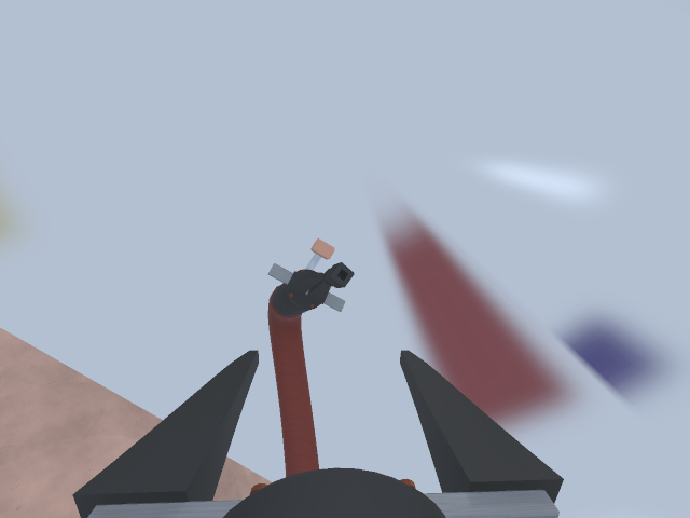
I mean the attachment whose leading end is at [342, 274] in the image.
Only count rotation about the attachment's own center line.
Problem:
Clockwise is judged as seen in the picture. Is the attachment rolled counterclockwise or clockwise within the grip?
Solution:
clockwise
